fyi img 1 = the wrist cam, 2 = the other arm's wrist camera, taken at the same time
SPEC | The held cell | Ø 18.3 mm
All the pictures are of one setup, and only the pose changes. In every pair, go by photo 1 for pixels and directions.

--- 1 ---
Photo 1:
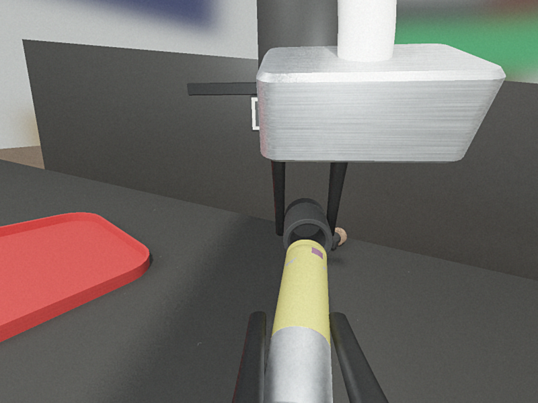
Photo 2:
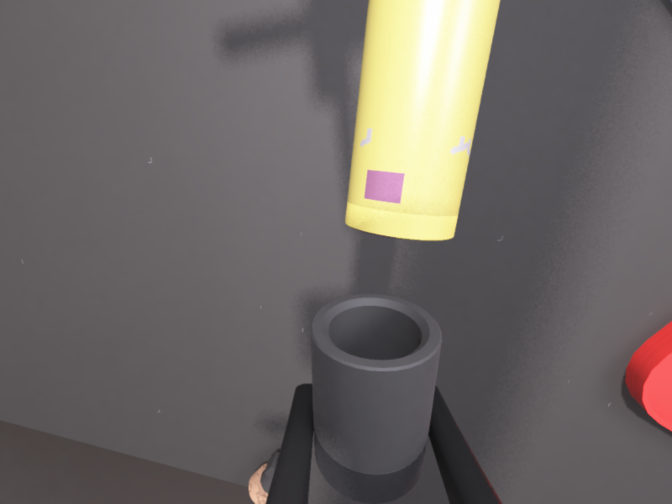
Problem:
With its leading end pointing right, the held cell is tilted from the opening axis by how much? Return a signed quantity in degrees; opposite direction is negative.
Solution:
7

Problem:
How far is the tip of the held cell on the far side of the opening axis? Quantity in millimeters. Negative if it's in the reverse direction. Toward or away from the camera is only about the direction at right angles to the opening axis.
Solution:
-5.1

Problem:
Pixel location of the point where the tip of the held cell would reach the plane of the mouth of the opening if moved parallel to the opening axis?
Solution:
x=303, y=234

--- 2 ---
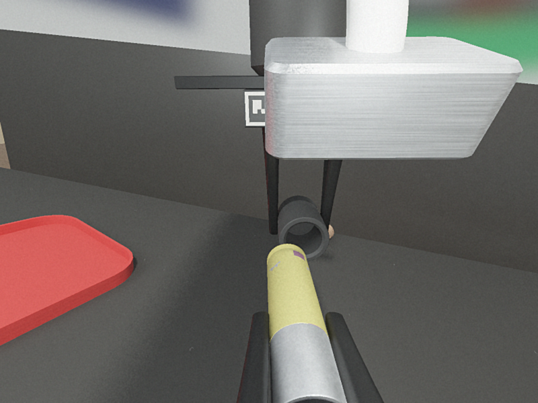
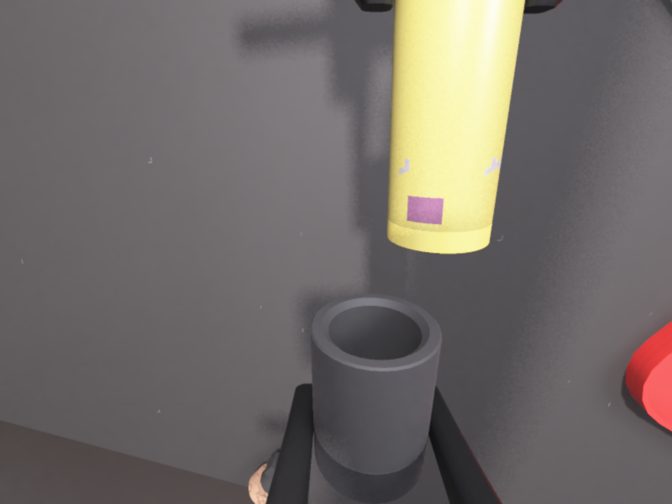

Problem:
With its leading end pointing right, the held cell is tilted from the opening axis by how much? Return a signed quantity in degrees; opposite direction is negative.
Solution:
-1

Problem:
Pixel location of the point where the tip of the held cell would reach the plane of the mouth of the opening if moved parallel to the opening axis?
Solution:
x=284, y=240

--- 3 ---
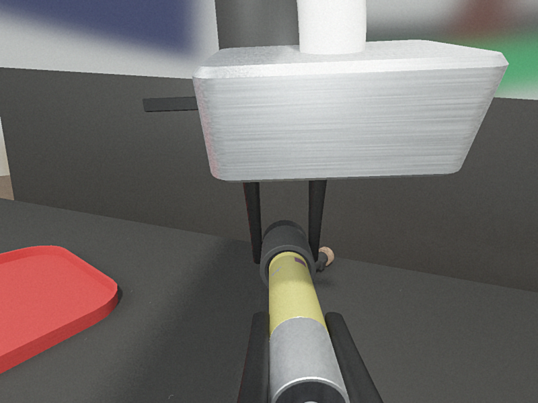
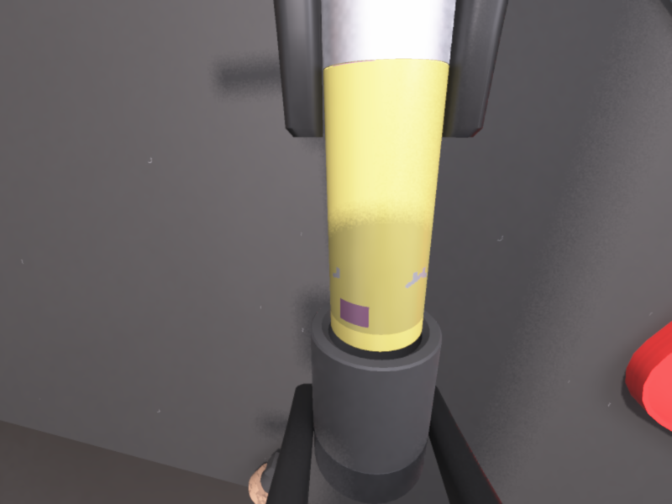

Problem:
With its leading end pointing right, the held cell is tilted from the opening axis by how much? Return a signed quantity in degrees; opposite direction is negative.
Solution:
-1

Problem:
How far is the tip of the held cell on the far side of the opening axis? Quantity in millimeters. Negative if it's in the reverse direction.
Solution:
-1.9

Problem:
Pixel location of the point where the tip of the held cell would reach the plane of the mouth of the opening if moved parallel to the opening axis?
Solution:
x=288, y=267

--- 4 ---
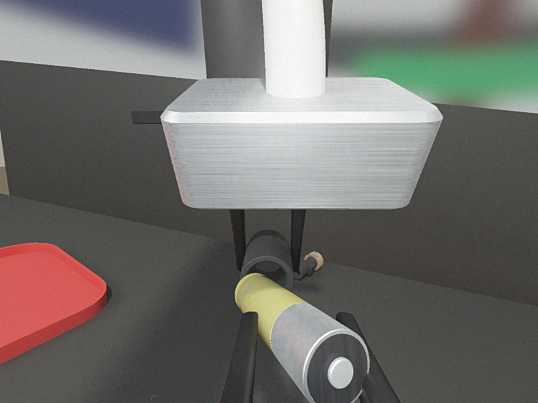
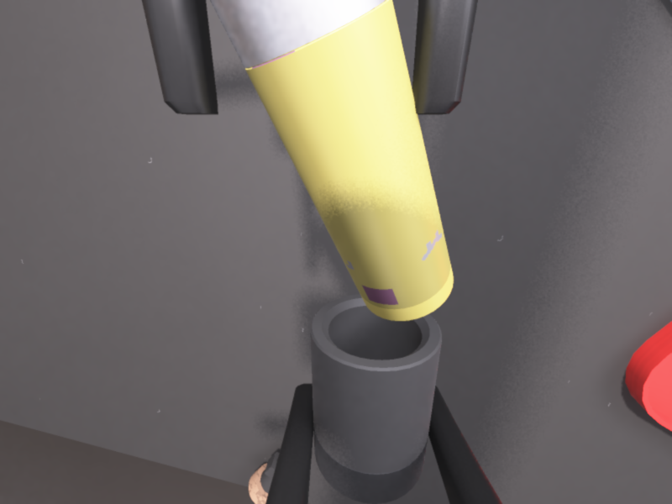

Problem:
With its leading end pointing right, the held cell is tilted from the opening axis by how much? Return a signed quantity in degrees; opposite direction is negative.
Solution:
-20

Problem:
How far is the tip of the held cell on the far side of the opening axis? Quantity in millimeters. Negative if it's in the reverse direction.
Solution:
0.7

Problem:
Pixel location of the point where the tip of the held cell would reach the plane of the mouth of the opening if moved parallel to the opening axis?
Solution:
x=255, y=281

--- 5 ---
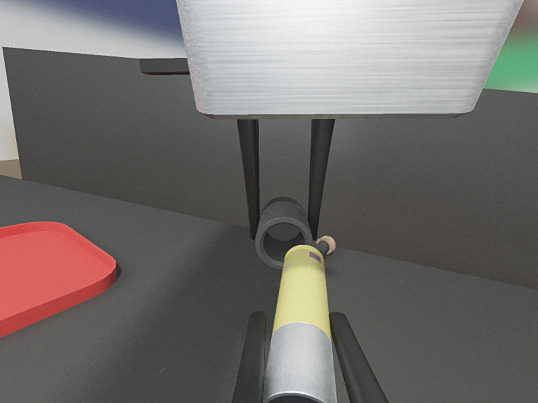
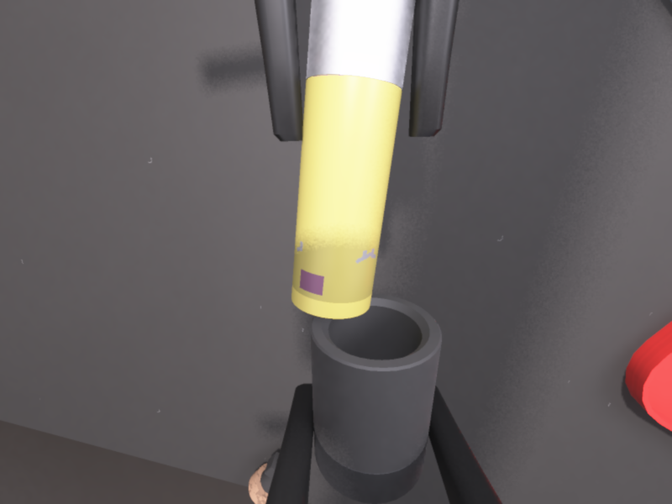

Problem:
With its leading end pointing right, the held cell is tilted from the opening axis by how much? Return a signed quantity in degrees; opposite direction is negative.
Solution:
6

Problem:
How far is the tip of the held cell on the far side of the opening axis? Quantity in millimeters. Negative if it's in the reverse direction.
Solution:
8.9

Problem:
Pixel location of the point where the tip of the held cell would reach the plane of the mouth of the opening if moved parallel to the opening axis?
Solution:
x=303, y=260
